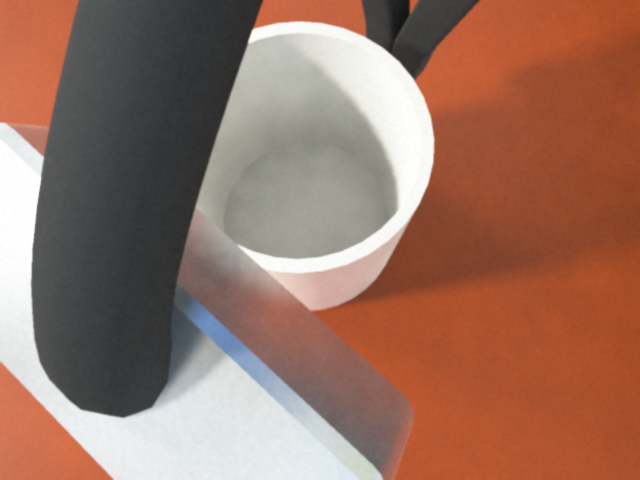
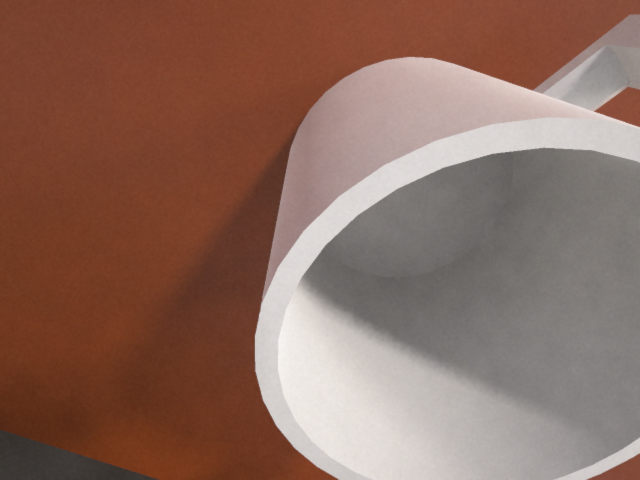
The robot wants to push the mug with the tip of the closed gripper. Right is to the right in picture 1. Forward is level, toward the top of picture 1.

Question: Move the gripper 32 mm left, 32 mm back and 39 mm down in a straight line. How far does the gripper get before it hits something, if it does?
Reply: About 19 mm
